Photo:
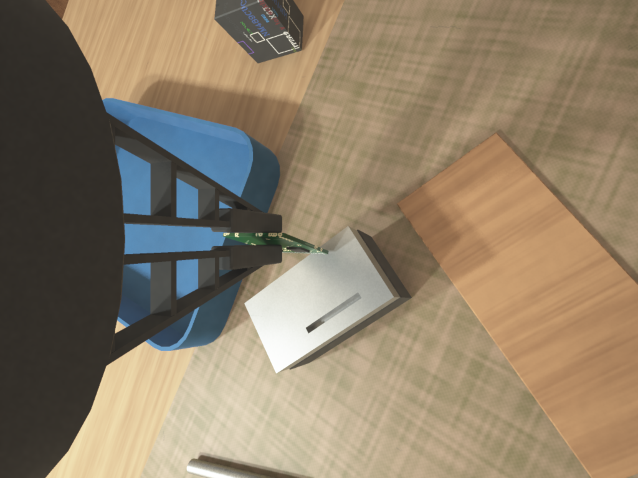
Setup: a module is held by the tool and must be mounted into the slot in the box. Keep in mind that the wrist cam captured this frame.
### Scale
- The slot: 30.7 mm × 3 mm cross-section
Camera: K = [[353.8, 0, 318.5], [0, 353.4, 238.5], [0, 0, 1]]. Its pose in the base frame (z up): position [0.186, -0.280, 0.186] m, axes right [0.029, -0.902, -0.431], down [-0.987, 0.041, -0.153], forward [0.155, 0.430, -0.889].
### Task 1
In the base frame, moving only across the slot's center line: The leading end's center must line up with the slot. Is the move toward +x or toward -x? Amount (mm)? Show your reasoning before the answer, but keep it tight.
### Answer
Move toward the bottom of the picture ≈ 26.8 mm, along [-1.00, 0.08, 0.00]
Move away from the viewer ≈ -18.7 mm, along [0.08, 1.00, 0.00]
x: 26.8 × -1.0 + -18.7 × 0.08 = -28.3 mm
So: 28.3 mm -x

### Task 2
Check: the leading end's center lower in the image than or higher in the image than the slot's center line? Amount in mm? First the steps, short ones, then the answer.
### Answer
Leading end at (301, 251), slot at (332, 313)
Gap along the axis ≈ 1.6 mm
Pushed straight in, it lands at (302, 252)
Its miss has a component of 57.7 px toward the top of the picture
Scale that way ≈ 2.15 px/mm
Offset = 57.7 / 2.15 = 26.8 mm
So: 26.8 mm higher

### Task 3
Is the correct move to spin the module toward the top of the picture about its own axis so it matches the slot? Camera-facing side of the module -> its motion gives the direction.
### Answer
Yes

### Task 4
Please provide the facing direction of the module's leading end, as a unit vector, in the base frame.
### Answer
[-0.05, -0.03, -1.00]

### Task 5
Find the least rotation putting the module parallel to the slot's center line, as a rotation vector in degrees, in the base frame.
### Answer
[2, -3, 0]

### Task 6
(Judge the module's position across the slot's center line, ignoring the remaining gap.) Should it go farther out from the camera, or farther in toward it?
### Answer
Farther in toward the camera, 18.7 mm.

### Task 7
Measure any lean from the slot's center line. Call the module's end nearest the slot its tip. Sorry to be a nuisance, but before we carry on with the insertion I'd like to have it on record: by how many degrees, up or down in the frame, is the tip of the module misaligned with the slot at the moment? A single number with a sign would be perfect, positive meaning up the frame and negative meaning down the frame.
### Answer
-3°

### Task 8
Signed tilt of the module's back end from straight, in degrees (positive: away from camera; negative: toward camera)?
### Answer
+2°

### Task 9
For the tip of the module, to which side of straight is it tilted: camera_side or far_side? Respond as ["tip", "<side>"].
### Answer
["tip", "camera_side"]

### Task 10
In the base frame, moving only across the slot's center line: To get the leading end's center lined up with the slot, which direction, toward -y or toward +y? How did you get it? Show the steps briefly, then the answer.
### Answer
Move toward the bottom of the picture ≈ 26.8 mm, along [-1.00, 0.08, 0.00]
Move away from the viewer ≈ -18.7 mm, along [0.08, 1.00, 0.00]
y: 26.8 × 0.08 + -18.7 × 1.0 = -16.6 mm
So: -y
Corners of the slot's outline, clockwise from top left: (305, 327), (358, 292), (361, 298), (308, 333)
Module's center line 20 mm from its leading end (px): (278, 243)
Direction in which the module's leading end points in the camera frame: [0.45, 0.20, 0.87]
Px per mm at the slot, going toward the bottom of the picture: 2.3
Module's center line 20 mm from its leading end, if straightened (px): (279, 246)
